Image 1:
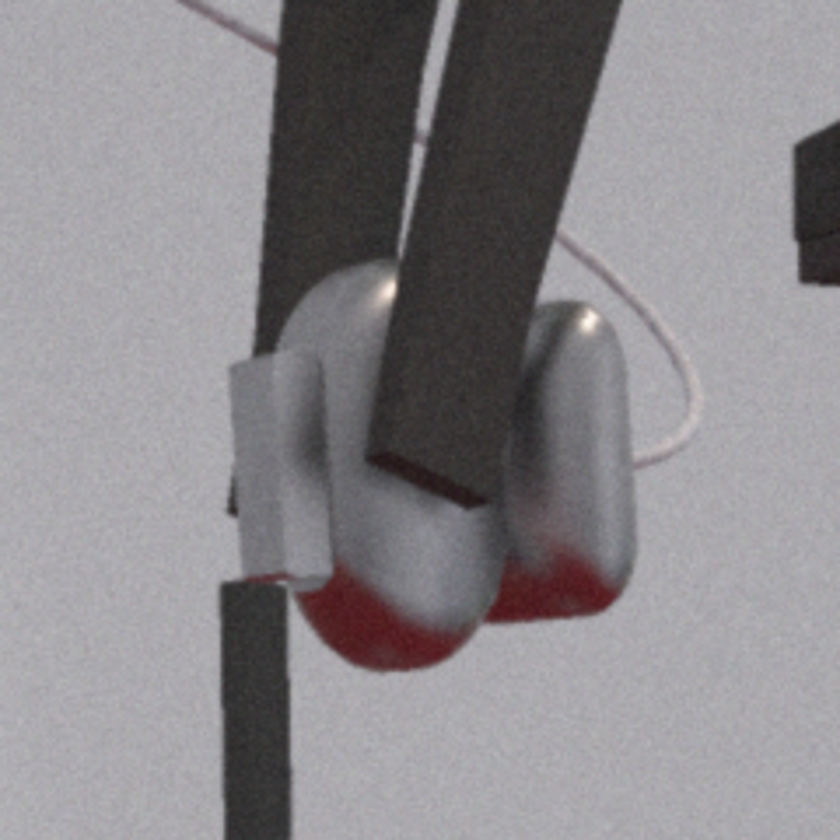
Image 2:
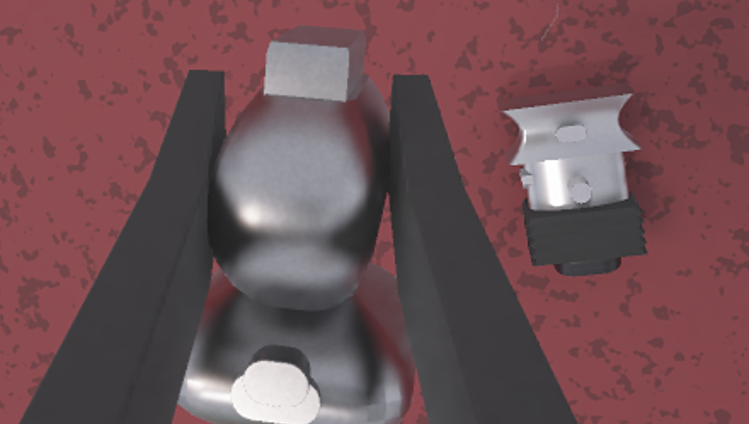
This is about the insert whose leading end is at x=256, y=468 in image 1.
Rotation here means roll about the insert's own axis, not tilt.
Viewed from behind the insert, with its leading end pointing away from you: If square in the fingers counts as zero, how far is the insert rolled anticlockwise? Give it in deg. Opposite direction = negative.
8

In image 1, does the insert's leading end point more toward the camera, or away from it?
toward

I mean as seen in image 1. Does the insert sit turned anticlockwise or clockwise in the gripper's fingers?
clockwise
